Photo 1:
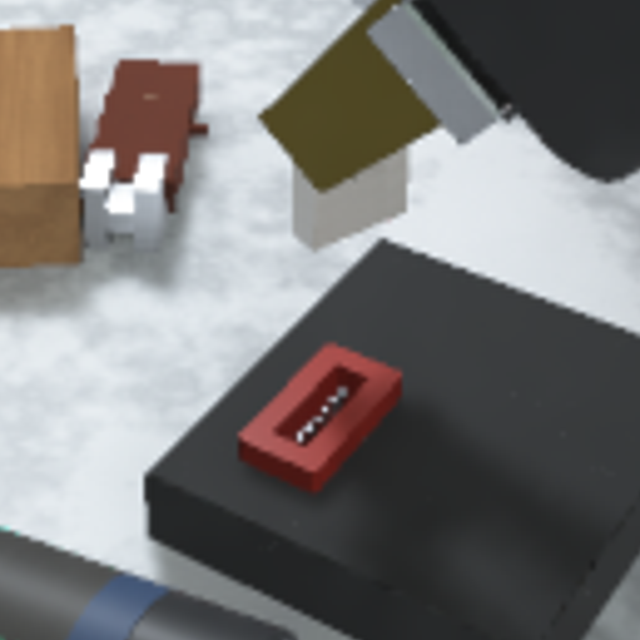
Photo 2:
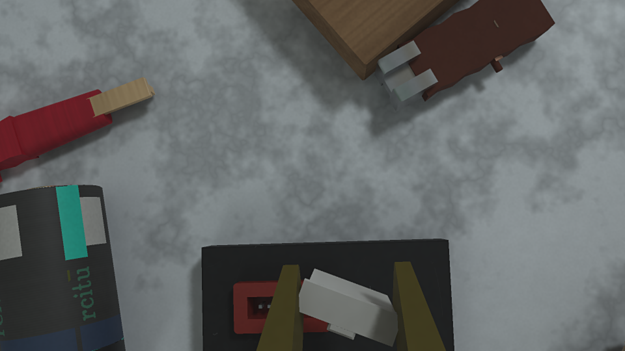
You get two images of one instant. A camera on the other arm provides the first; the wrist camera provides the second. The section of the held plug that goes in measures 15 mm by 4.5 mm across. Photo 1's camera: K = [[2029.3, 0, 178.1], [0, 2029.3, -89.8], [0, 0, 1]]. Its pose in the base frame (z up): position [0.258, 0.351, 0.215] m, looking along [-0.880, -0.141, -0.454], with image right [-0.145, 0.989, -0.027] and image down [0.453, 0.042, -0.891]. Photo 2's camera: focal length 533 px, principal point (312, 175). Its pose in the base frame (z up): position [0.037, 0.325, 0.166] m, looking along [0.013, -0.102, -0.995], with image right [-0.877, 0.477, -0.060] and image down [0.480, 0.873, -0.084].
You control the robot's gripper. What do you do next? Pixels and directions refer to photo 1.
Roll the held plug 22 degrees counterclockwise, as seen from its back end. Shift the held plug 3.2 mm left and 15.5 mm to the near side. Then guide it straight in.

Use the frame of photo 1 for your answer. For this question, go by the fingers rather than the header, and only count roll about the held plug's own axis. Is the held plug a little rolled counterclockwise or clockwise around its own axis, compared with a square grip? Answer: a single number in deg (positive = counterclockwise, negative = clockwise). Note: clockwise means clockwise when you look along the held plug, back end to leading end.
-22
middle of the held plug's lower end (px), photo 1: (349, 225)
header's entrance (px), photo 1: (321, 404)
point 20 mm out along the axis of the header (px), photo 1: (322, 275)
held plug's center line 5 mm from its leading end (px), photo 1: (350, 193)
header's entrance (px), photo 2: (281, 307)
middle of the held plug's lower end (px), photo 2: (346, 292)
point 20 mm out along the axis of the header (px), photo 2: (268, 324)
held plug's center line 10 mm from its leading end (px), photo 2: (347, 301)
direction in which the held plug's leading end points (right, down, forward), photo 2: [0.06, 0.06, 1.00]
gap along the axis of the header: 16.3 mm
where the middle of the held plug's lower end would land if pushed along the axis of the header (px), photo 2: (346, 282)
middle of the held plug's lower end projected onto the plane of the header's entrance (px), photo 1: (347, 326)

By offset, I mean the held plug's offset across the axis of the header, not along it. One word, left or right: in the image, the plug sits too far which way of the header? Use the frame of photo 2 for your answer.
right

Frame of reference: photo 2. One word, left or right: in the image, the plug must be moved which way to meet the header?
left

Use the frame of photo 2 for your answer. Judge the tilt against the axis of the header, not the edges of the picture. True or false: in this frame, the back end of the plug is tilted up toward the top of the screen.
False
